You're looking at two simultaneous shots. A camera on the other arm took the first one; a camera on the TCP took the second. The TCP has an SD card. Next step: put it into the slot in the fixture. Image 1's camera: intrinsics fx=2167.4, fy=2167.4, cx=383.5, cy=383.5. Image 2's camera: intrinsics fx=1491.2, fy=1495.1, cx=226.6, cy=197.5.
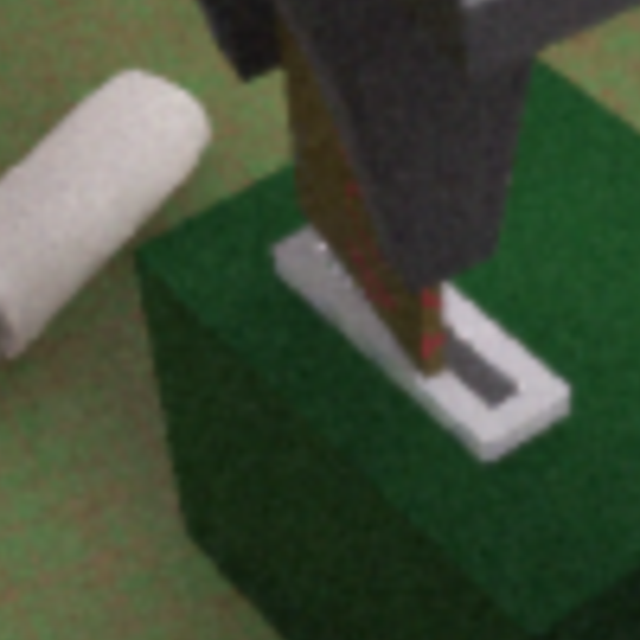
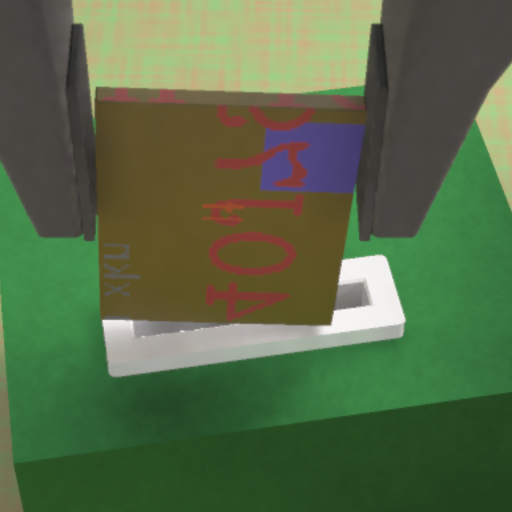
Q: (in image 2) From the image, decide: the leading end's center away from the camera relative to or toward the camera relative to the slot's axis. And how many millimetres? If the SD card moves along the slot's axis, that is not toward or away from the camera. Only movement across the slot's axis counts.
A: toward, 2.6 mm
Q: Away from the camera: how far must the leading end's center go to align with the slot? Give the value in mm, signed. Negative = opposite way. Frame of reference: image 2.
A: +2.6
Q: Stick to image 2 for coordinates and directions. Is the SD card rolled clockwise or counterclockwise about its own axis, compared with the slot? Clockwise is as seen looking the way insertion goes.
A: clockwise
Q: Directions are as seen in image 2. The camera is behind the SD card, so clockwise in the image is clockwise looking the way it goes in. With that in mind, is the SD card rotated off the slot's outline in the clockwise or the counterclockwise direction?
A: It's rotated off in the clockwise direction.
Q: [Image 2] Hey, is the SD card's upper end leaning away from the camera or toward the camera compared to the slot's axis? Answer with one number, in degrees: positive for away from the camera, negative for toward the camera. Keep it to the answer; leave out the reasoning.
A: -1
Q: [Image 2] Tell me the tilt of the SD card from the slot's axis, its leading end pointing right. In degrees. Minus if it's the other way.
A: -3
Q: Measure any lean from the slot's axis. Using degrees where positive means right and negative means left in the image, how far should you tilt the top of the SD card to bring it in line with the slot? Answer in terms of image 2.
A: -3°
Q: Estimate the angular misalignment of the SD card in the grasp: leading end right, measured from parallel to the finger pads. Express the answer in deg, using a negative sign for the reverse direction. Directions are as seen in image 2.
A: -3
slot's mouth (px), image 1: (415, 317)
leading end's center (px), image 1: (369, 288)
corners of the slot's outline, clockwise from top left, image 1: (316, 251), (345, 234), (521, 388), (491, 406)
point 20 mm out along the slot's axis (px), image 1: (406, 149)
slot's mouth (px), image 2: (250, 307)
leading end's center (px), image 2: (216, 315)
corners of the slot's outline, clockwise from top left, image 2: (131, 311), (363, 279), (370, 304), (134, 336)
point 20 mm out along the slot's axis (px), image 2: (251, 178)
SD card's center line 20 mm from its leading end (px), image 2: (225, 188)
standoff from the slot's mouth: 1.9 mm
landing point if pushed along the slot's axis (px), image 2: (216, 327)
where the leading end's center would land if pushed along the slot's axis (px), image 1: (370, 303)
